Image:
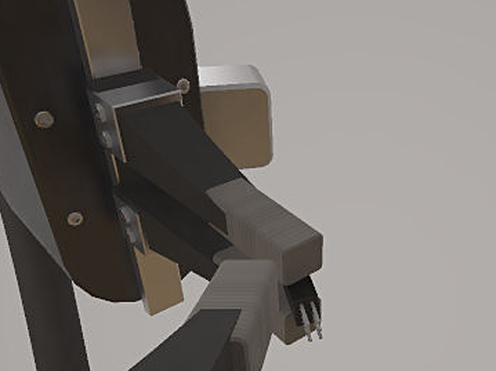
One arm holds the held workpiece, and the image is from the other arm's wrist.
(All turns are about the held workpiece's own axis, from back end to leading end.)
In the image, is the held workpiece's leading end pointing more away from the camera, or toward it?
Toward

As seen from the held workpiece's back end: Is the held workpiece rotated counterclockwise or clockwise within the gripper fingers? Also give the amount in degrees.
6° clockwise

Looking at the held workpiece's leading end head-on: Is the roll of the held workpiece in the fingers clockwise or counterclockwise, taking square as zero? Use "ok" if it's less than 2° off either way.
Counterclockwise
